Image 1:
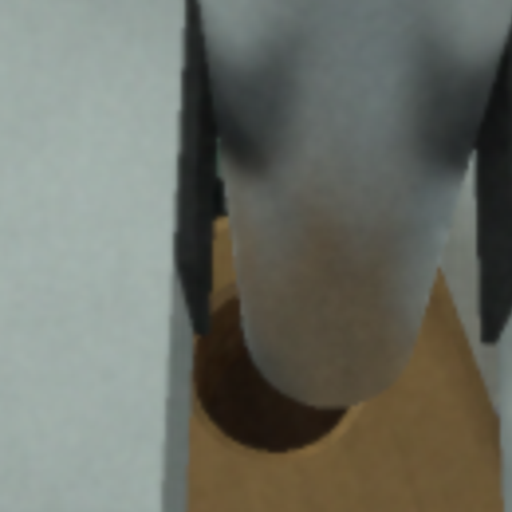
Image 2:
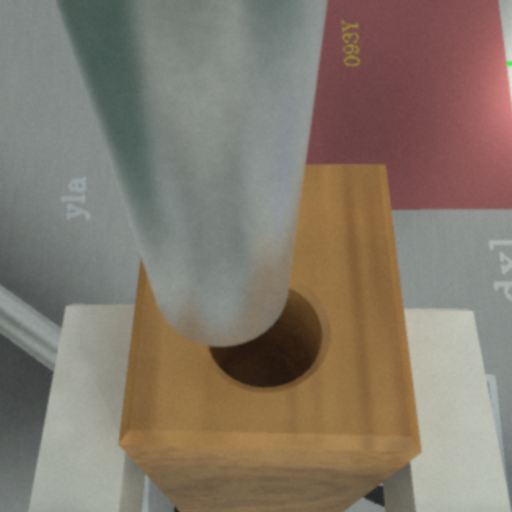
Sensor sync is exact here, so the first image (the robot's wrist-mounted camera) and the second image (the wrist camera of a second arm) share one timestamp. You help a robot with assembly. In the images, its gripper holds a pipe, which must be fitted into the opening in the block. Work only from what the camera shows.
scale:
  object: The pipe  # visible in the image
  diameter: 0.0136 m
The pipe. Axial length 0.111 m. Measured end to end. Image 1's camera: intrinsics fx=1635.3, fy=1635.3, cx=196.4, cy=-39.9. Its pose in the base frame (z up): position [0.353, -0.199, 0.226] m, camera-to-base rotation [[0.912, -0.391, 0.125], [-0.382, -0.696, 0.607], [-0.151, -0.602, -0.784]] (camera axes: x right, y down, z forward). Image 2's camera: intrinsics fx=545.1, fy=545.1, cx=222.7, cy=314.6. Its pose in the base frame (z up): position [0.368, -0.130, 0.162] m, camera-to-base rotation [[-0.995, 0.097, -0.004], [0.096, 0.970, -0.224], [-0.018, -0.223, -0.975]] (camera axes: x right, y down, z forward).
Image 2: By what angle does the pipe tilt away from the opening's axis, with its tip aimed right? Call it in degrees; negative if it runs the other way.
0.2

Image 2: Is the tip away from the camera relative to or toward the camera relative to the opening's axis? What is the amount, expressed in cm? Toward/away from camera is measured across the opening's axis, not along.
0.0 cm

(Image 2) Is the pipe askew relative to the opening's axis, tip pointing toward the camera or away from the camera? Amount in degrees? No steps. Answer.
Away, 0.4°
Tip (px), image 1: [330, 319]
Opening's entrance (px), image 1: [275, 364]
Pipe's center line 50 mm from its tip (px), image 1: [347, 87]
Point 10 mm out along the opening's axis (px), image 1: [273, 339]
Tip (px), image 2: [221, 284]
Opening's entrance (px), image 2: [264, 329]
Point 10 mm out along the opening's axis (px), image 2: [266, 288]
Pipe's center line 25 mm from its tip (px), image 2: [202, 83]
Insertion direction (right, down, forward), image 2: [0.04, 0.44, 0.90]
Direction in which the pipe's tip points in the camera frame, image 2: [0.04, 0.44, 0.90]
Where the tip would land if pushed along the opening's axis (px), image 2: [225, 328]
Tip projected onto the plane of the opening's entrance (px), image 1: [328, 347]
